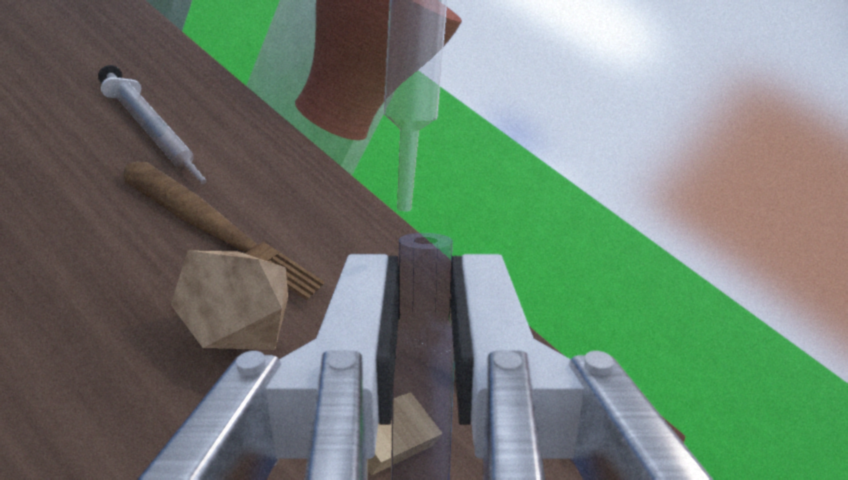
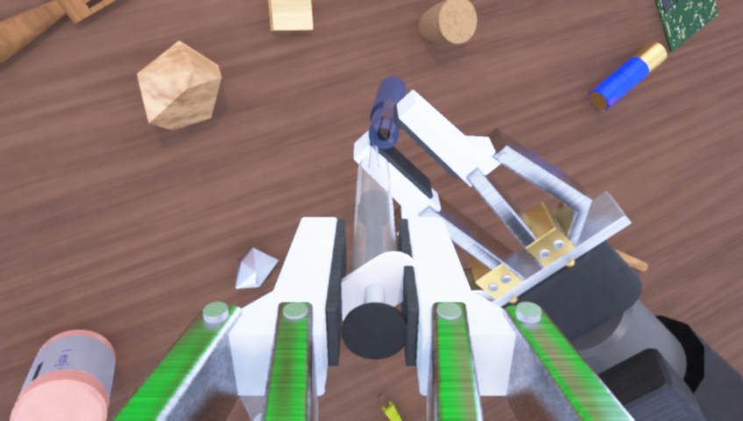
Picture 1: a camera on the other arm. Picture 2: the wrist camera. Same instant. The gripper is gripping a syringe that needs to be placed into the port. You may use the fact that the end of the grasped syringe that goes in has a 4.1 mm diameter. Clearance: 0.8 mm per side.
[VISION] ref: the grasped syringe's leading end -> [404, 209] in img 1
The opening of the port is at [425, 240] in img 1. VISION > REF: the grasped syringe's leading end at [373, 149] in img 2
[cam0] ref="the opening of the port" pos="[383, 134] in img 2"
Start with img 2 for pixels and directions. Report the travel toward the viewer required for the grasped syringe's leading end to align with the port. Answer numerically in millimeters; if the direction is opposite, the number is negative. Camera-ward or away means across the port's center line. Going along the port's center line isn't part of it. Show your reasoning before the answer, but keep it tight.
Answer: Img 2: tip at [373, 149], port at [383, 134]
Img 1: tip at [404, 209], port at [425, 240]
Let g be the gap along the axis, d the offset away from img 2's camera, and s the offset to the right in img 2
s ≈ -2.6 mm
In img 2 it looks 6.5 mm out along the axis: 0.32 g + 0.95 d + 0.02 s = 6.5
In img 1 it looks 7.1 mm out along the axis: 0.95 g - 0.17 d - 0.25 s = 7.1
Solving: g = 7.6 mm, d = 4.3 mm
So: 4.3

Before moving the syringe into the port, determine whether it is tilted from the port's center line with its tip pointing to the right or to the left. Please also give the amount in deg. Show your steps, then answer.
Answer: Tip at [373, 149]
50 mm back along its center line: [374, 203]
If it were straight, that would be at [360, 203]
The difference has a component of 13.1 px to the right
At about 3.19 px/mm, that's 13.1 / 3.19 = 4.1 mm
Its tail end leans asin(4.1 / 50) = 5° that way, so its tip points to the left
So: 5° left
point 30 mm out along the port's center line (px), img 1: [428, 109]
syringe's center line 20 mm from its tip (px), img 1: [410, 121]
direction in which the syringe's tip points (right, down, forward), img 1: [-0.08, 0.94, 0.35]
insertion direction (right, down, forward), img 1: [-0.02, 0.96, 0.29]
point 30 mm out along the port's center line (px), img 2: [378, 160]
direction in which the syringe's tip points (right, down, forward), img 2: [0.00, -0.44, 0.90]
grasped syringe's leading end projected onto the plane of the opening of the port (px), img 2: [375, 143]
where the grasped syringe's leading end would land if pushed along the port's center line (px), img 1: [403, 240]

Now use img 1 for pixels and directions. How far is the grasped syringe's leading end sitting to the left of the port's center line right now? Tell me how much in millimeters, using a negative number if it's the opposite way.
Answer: 5.1

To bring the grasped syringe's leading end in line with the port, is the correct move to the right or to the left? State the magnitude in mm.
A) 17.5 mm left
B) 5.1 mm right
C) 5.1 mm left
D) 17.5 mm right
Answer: B
